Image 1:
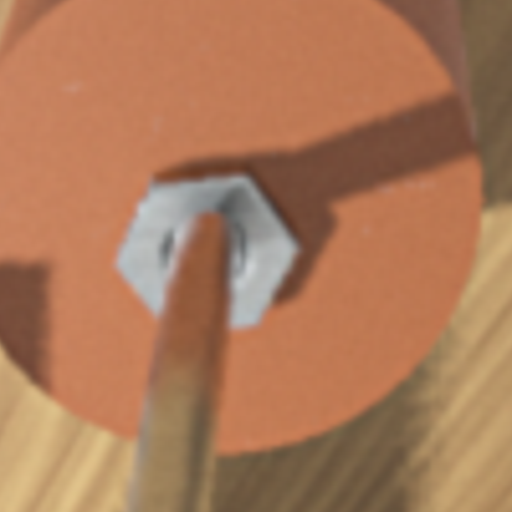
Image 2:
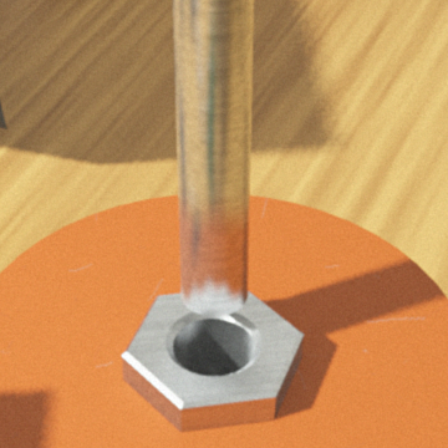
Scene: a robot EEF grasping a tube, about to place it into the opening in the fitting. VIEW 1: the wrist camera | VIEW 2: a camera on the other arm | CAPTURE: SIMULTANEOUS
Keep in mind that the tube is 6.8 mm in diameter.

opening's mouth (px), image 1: [205, 259]
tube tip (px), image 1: [207, 244]
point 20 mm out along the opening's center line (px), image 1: [195, 354]
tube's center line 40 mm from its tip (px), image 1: [174, 453]
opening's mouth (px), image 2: [213, 341]
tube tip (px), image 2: [214, 293]
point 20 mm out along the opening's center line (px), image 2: [216, 185]
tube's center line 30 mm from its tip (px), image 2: [213, 36]
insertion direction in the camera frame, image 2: [-0.03, 0.73, 0.68]
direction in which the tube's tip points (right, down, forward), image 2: [-0.01, 0.73, 0.68]
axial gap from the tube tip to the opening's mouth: 3.6 mm
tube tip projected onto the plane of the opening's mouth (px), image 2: [214, 318]
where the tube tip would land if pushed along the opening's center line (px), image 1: [209, 228]
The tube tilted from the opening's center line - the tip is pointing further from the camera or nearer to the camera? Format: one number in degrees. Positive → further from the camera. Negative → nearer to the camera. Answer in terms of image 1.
0
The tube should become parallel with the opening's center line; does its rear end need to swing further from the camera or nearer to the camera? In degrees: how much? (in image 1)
0 deg
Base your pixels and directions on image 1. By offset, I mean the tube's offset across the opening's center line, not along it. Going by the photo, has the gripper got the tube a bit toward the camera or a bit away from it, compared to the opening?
A bit toward the camera, 3.4 mm.
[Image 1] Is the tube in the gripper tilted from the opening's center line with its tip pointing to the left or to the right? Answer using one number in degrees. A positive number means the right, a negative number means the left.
1
